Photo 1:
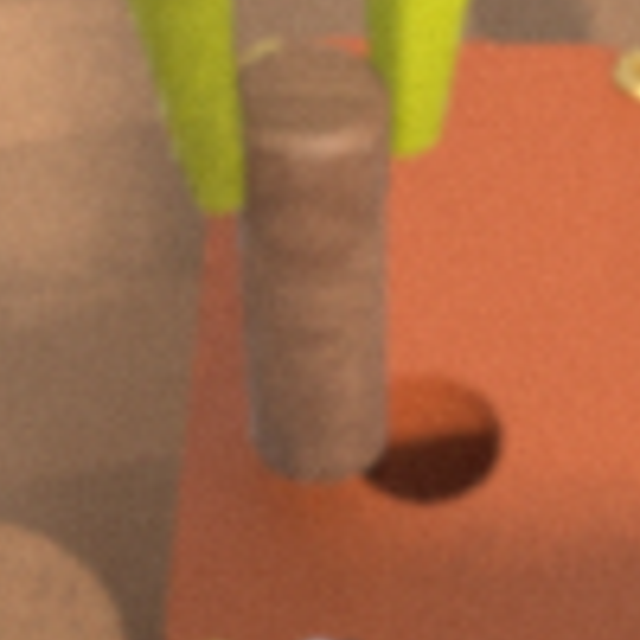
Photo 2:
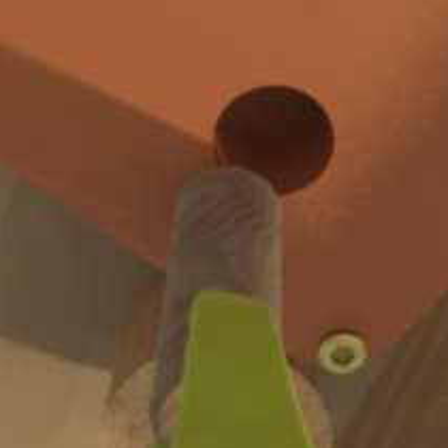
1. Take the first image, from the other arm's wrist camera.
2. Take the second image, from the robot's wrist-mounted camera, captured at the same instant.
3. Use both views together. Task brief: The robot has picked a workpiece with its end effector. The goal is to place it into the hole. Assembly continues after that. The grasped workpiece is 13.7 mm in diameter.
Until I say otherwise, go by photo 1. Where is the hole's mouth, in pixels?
(425, 437)
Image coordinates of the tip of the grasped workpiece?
(318, 435)
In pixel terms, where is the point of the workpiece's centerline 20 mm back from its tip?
(315, 309)
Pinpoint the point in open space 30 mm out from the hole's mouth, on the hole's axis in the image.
(428, 257)
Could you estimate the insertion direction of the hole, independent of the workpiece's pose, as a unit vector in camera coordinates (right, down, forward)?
[0.00, 0.61, 0.79]
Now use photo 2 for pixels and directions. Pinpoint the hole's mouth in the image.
(273, 142)
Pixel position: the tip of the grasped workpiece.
(228, 209)
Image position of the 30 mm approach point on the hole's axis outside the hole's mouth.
(282, 258)
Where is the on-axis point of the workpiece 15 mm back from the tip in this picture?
(225, 263)
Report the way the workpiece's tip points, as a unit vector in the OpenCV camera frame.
[0.04, -0.52, 0.85]
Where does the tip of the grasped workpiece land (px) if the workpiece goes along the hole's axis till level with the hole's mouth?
(228, 204)
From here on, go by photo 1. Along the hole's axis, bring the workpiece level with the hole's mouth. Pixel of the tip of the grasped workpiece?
(319, 443)
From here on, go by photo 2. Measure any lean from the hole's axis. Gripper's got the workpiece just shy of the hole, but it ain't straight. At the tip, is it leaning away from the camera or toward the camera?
Away
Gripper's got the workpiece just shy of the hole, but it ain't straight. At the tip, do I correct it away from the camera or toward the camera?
Toward
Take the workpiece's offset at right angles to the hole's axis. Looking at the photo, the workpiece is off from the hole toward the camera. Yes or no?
No
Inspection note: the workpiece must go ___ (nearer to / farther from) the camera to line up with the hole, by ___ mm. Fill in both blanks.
Nearer to, 8.8 mm
